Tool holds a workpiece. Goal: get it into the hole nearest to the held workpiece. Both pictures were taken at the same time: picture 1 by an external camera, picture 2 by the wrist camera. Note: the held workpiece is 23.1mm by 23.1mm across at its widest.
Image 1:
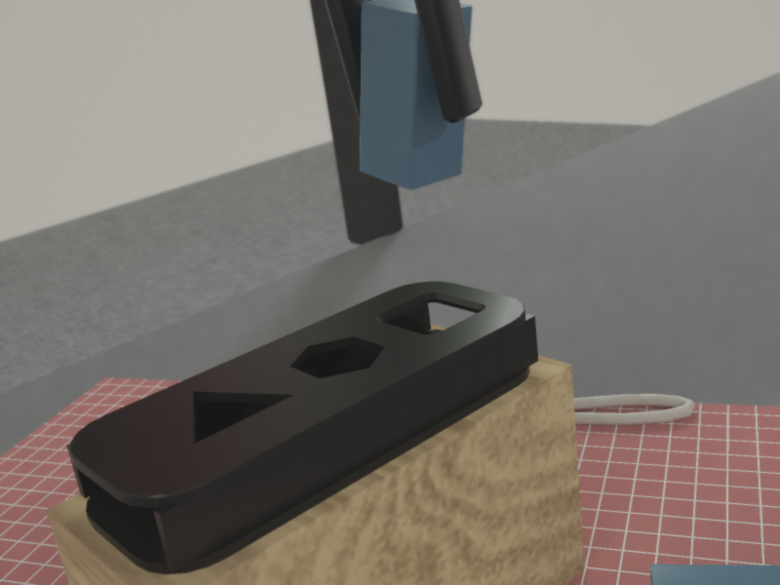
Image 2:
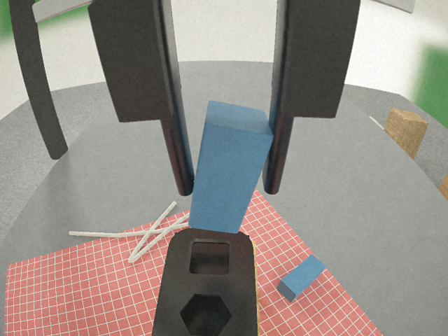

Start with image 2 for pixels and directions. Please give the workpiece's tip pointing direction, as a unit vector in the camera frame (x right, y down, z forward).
[-0.20, 0.79, 0.59]
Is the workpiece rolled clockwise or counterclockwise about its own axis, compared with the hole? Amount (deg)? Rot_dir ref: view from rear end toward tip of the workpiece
1° counterclockwise
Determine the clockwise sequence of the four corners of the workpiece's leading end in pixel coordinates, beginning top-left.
(192, 192), (236, 199), (238, 234), (187, 227)
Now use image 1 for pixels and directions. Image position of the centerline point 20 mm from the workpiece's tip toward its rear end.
(413, 107)
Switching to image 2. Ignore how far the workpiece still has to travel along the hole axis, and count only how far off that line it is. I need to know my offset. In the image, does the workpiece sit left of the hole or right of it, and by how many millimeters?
Right of it, 4 mm
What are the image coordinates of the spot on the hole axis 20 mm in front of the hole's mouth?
(208, 238)
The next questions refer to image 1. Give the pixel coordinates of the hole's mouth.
(430, 312)
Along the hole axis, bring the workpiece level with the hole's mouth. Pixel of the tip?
(428, 319)
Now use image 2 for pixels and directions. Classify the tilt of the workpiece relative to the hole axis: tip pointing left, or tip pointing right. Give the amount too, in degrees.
11° left
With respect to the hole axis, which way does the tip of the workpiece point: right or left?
left
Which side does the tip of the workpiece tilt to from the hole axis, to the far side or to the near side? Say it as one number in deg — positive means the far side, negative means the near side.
-1
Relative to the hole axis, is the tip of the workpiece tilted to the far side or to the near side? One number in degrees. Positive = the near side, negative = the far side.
1
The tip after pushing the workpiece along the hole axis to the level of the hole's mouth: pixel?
(215, 263)
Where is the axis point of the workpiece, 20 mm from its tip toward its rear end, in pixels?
(222, 179)
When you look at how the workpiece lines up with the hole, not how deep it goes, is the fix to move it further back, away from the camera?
Yes
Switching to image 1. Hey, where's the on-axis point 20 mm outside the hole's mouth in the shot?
(423, 255)
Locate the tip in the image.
(410, 171)
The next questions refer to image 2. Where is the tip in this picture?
(214, 212)
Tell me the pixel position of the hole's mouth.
(209, 256)
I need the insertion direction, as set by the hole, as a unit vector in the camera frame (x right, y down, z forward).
[-0.01, 0.78, 0.62]
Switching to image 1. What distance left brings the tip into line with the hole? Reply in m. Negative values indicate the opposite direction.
-0.001
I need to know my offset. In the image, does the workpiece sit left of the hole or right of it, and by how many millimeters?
Left of it, 1 mm
